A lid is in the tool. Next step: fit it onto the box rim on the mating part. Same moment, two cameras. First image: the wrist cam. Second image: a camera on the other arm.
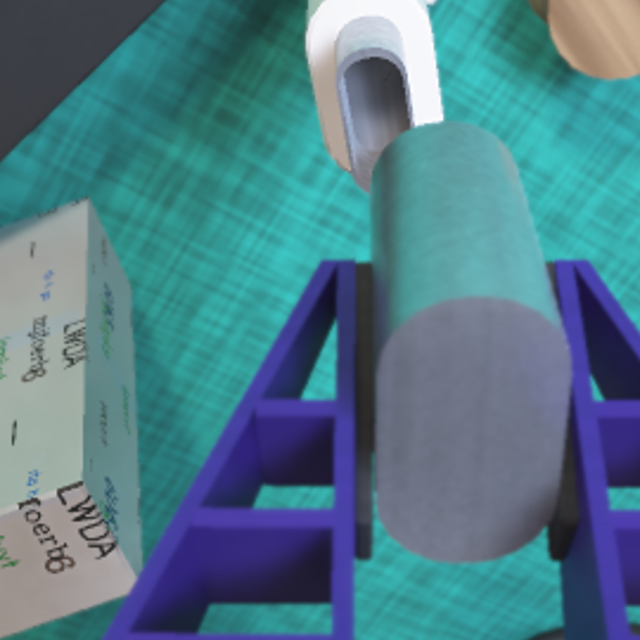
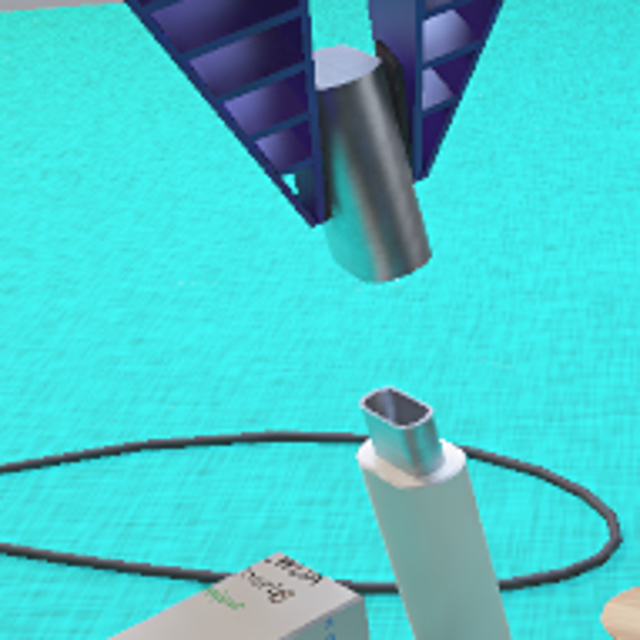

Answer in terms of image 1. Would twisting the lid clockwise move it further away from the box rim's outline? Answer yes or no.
Yes
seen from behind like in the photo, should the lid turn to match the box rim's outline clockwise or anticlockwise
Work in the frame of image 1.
anticlockwise
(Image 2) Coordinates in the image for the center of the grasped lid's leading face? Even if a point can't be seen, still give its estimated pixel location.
(381, 256)
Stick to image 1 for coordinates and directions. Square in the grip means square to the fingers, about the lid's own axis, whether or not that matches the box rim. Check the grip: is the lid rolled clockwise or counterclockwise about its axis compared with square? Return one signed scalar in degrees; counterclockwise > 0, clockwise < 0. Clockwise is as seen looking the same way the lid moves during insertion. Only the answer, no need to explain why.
0
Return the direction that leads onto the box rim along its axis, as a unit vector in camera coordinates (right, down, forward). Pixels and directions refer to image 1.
[0.00, -0.57, 0.82]
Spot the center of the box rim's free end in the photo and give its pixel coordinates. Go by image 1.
(378, 124)
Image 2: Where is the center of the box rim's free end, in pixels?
(395, 407)
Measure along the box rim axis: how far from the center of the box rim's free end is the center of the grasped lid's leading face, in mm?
29.7 mm
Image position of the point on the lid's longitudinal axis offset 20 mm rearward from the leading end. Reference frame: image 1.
(456, 341)
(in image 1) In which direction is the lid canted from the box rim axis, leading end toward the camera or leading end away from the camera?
away
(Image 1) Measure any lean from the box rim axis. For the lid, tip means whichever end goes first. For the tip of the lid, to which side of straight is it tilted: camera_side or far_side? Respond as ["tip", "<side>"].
["tip", "far_side"]
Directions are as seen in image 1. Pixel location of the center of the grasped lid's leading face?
(441, 239)
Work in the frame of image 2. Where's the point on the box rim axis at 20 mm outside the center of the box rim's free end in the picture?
(369, 316)
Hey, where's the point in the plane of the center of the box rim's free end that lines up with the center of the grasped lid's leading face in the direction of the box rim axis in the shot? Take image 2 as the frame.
(419, 394)
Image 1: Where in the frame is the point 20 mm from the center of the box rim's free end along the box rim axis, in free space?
(383, 199)
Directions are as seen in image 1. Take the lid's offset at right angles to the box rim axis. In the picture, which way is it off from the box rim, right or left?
right
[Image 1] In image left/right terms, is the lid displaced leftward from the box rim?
No
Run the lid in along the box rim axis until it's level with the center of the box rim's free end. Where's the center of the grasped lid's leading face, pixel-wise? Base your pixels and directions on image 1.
(424, 120)
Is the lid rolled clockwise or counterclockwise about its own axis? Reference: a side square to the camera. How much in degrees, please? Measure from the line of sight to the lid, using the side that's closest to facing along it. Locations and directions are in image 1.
clockwise, 9°
